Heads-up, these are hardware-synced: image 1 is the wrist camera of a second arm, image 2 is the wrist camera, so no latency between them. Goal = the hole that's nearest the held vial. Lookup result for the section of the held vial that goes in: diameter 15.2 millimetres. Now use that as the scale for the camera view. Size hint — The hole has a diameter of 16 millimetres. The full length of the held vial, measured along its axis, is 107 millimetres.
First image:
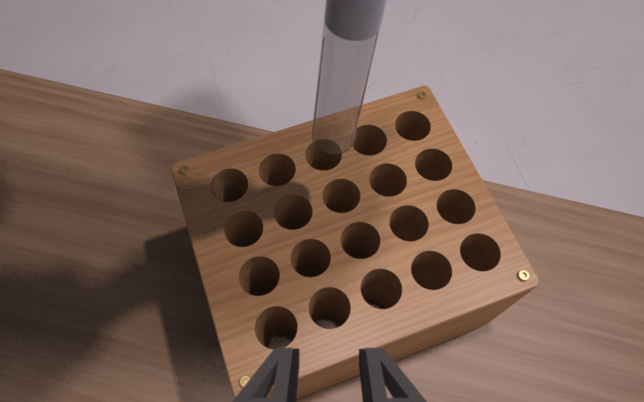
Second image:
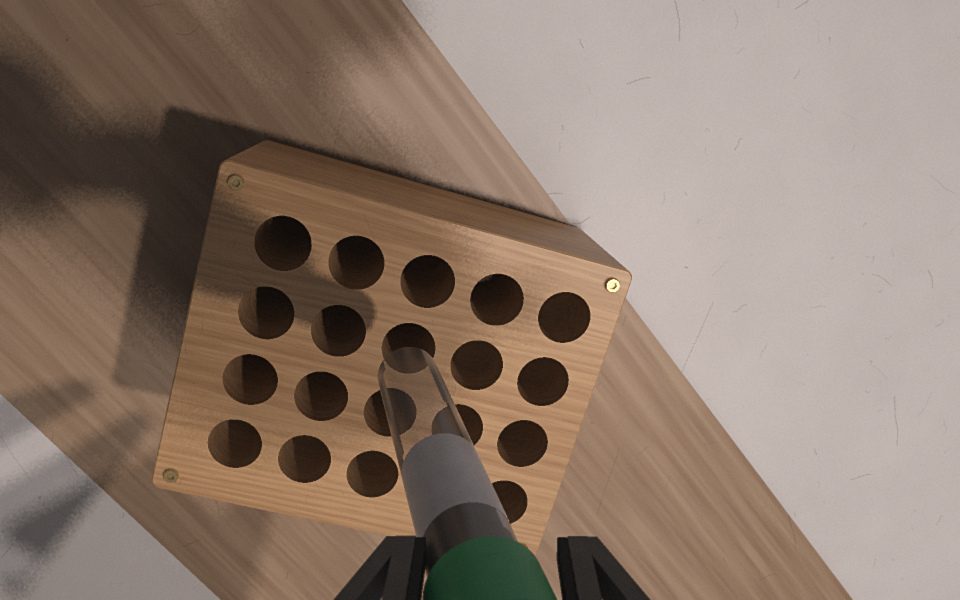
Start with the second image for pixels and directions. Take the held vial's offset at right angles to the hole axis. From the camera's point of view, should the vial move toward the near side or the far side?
Toward the far side.
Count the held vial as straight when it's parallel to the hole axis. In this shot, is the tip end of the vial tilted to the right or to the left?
It's tilted to the left.
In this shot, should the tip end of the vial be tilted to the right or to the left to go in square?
It should be tilted to the right.
